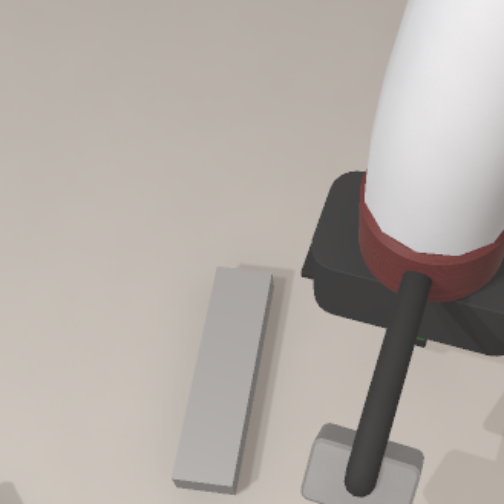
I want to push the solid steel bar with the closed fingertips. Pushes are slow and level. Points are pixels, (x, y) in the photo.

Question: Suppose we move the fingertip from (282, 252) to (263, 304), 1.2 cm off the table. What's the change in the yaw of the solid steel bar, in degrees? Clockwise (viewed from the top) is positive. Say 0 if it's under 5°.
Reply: 0
